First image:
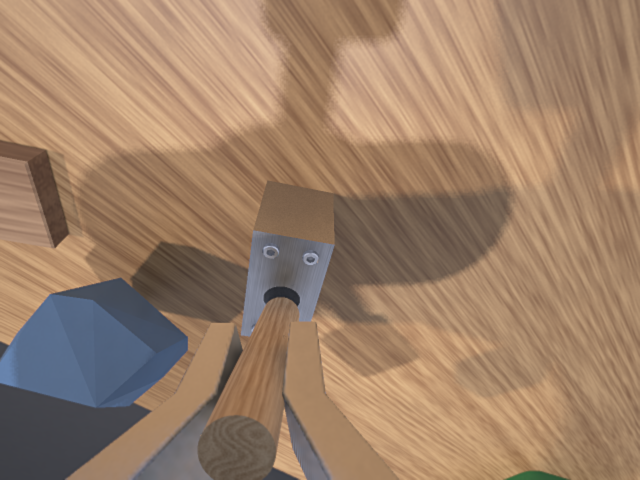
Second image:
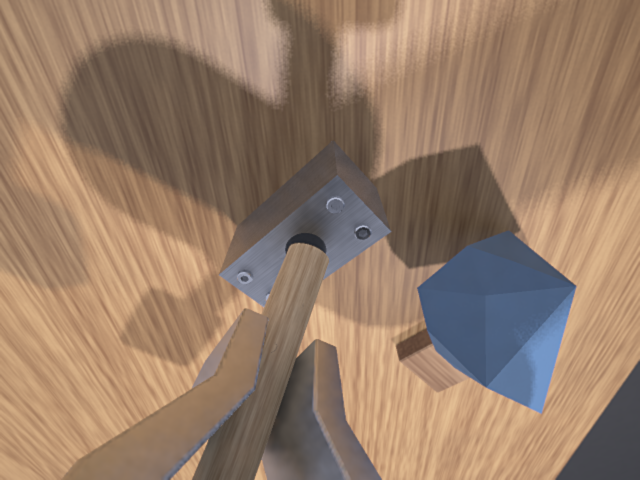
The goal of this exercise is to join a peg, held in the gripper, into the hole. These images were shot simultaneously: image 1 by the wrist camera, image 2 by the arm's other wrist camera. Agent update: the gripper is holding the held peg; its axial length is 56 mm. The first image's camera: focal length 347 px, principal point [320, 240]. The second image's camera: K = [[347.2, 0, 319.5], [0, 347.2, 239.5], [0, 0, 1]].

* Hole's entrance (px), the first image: [281, 299]
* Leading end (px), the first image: [281, 315]
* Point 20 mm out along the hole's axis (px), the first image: [273, 355]
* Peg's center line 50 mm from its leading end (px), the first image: [246, 422]
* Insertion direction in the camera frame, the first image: [0.02, -0.61, 0.79]
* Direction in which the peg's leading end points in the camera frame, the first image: [0.00, -0.13, 0.99]
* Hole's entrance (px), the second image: [305, 250]
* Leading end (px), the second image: [308, 255]
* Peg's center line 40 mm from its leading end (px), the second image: [247, 416]
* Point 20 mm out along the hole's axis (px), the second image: [303, 300]
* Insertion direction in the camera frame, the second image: [0.00, -0.55, 0.83]
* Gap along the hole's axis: 4.7 mm
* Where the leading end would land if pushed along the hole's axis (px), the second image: [309, 245]
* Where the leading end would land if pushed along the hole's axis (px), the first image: [282, 303]

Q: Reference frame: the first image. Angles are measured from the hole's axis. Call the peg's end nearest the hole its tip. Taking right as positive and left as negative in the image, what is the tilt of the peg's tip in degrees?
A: 4°

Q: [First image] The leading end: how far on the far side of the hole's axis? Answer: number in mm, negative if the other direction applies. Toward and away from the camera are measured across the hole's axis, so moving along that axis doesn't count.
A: 1.8

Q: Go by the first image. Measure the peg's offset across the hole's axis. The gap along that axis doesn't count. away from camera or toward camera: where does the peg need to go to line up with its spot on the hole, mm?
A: toward camera, 1.8 mm

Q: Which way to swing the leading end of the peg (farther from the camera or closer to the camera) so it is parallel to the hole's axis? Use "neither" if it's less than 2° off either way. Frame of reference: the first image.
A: Closer

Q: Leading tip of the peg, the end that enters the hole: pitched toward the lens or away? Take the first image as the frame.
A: Away

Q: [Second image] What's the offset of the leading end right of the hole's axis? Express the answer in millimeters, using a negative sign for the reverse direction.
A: 0.9

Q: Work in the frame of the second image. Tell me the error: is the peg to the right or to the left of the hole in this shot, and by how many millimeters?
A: To the right, 0.9 millimeters
